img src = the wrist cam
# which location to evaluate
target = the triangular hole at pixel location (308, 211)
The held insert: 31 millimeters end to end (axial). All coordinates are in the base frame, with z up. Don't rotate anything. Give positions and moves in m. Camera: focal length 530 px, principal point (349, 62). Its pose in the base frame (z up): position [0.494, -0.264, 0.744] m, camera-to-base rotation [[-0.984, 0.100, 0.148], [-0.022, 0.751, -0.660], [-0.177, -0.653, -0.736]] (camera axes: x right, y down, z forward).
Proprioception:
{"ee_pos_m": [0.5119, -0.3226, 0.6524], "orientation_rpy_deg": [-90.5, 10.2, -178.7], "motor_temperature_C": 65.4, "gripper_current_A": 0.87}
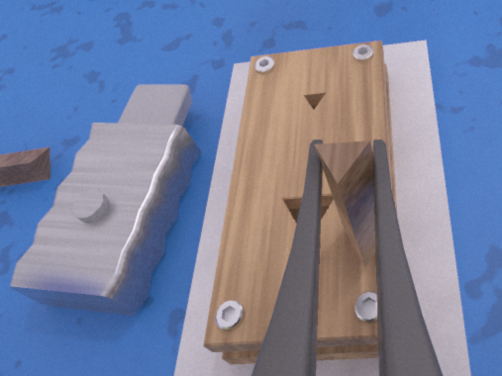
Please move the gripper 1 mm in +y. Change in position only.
[0.0000, 0.0010, 0.0000]
